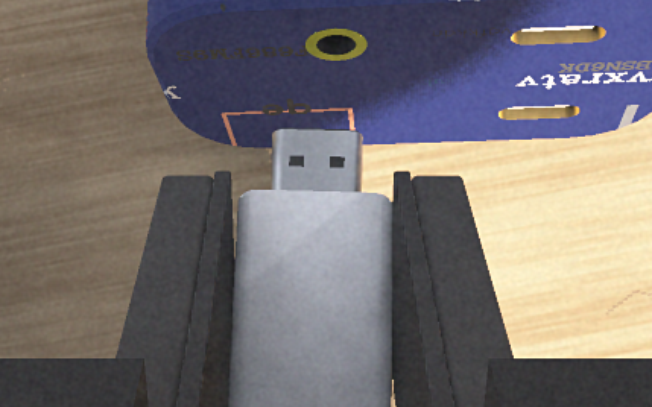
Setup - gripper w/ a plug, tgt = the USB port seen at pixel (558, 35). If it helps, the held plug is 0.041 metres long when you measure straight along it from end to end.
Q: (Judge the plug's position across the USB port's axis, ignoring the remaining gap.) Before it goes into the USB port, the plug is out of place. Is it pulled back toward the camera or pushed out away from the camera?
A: Pulled back
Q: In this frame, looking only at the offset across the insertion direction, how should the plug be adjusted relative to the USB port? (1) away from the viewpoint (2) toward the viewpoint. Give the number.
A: 1
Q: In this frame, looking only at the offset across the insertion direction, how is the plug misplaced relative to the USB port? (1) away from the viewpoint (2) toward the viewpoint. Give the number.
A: 2
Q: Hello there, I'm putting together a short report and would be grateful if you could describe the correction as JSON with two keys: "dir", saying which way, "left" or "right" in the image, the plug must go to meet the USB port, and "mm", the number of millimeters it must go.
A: {"dir": "right", "mm": 22.6}
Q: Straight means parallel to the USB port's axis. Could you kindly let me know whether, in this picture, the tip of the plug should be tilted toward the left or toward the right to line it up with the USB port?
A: The tip should be tilted toward the left.
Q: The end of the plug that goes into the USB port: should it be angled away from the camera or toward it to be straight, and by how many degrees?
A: Away from the camera, 2.1°
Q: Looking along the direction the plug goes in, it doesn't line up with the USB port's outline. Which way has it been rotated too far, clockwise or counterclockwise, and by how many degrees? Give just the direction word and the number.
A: clockwise 5.1
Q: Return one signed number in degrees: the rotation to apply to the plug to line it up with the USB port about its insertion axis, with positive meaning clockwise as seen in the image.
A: -5.1
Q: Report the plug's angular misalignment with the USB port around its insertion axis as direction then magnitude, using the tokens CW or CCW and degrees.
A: CW 5.1
